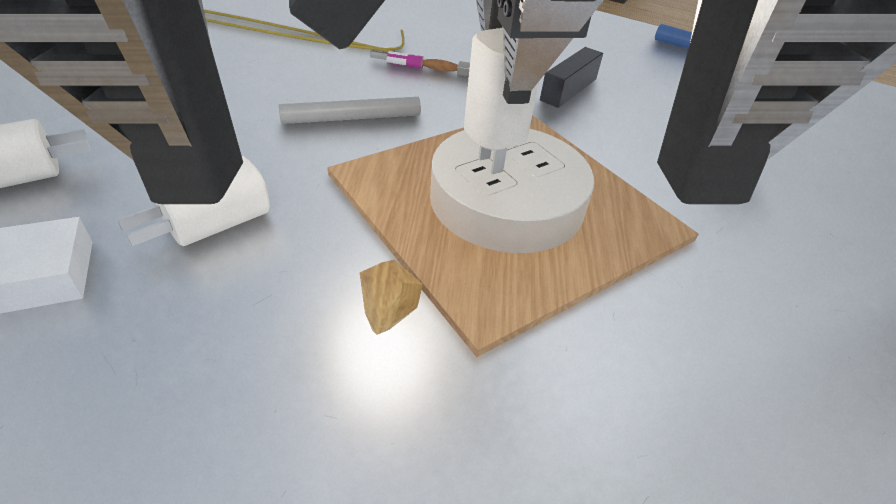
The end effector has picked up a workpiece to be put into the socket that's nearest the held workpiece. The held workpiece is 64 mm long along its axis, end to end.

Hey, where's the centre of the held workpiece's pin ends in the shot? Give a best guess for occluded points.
(490, 165)

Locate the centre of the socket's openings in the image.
(486, 175)

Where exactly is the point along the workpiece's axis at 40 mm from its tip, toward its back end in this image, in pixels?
(501, 92)

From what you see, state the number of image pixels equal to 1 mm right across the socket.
2.0

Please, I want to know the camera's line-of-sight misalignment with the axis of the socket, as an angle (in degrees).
55°

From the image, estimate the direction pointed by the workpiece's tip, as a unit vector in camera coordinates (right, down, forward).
[-0.07, 0.73, 0.68]

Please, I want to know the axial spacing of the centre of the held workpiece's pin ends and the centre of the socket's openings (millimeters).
5.8 mm

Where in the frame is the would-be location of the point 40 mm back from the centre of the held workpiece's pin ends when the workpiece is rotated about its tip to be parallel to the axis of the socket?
(501, 92)

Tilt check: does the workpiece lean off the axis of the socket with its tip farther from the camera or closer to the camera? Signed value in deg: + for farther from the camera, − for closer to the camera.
0

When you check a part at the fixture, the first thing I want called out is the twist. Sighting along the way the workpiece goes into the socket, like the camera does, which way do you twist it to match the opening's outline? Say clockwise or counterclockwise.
counterclockwise

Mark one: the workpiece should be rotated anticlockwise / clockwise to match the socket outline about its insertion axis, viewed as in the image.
anticlockwise

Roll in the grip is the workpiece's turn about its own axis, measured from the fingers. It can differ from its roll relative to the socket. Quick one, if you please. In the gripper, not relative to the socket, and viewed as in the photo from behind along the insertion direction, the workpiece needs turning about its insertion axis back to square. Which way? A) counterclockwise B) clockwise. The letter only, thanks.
B

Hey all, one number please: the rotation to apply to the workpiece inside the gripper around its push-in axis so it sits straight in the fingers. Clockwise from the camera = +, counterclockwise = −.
16°

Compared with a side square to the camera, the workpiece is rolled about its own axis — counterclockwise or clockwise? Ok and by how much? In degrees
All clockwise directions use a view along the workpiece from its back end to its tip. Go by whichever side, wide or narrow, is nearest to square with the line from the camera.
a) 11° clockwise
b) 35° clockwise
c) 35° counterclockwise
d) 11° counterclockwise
c

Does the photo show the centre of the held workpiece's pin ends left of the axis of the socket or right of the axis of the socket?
right

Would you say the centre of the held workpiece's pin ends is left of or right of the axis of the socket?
right
